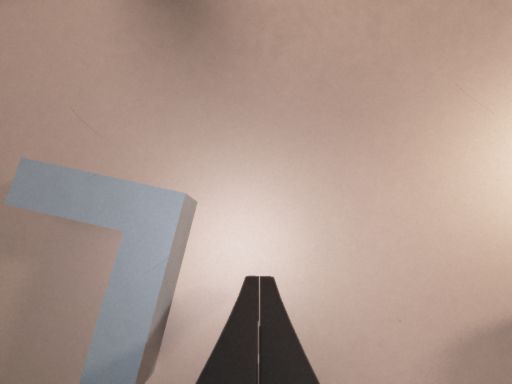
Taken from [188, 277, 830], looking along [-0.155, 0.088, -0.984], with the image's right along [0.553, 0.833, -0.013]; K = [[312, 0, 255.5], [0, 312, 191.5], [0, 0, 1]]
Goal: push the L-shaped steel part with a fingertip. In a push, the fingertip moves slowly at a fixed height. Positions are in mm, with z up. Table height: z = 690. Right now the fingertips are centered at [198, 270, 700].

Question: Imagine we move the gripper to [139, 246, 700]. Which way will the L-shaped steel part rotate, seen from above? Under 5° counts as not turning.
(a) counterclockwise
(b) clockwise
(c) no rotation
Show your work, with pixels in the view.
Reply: The push goes from [259, 280] to [135, 193].
In the view, it goes mostly left.
The center of mass is at [122, 247].
The push's line passes above the center of mass.
Pushing left, above the center of mass, turns it counterclockwise.
Answer: a
